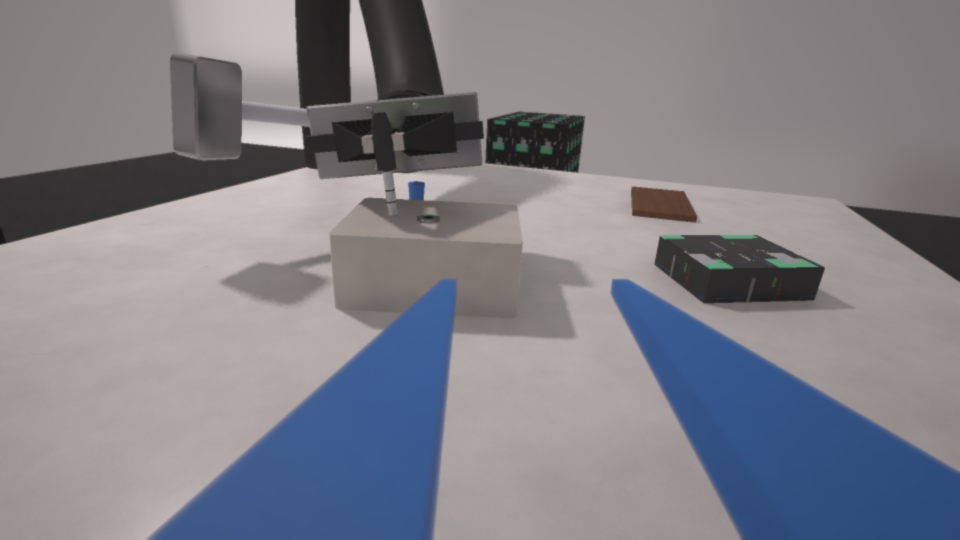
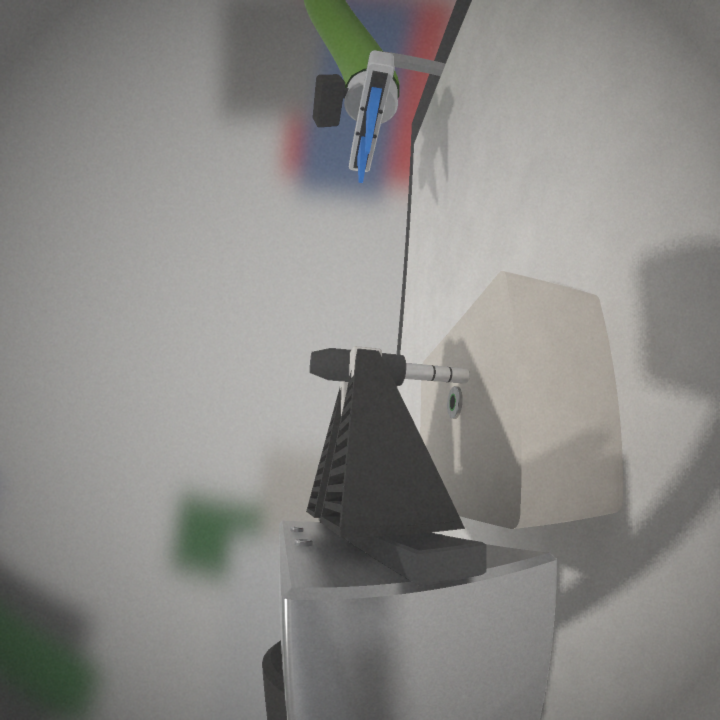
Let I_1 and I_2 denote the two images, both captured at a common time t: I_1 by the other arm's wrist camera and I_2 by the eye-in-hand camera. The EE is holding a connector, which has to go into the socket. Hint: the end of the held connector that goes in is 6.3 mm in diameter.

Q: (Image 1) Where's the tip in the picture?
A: (393, 215)
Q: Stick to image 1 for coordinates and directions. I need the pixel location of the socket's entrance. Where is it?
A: (428, 217)
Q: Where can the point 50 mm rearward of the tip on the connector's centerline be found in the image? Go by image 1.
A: (382, 137)
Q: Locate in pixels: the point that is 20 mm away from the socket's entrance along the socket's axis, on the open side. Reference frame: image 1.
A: (428, 187)
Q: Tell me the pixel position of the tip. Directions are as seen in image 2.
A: (467, 376)
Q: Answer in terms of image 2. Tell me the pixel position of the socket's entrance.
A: (452, 402)
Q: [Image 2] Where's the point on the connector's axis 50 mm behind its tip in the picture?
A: (350, 365)
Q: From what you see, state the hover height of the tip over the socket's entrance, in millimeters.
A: 2 mm
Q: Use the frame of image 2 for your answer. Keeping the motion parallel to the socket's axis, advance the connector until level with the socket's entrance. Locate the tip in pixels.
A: (471, 376)
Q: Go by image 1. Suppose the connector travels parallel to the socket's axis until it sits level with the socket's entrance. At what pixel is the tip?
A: (393, 218)
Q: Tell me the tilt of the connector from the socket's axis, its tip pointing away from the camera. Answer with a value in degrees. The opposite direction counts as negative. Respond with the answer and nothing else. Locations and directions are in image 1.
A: -4
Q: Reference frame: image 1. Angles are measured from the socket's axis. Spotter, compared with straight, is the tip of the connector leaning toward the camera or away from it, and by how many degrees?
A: Toward the camera, 4°
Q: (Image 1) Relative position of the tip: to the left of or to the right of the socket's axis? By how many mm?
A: left, 23 mm
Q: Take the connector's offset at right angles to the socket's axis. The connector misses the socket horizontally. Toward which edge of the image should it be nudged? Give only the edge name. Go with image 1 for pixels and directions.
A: right
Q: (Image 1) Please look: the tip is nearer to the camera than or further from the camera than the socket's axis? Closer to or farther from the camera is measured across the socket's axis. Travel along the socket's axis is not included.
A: nearer
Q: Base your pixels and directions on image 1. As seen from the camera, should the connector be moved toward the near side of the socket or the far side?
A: far
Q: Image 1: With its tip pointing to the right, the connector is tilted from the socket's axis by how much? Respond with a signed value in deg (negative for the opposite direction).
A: 7
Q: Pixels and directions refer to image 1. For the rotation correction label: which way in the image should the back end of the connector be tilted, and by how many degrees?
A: Right, 7°
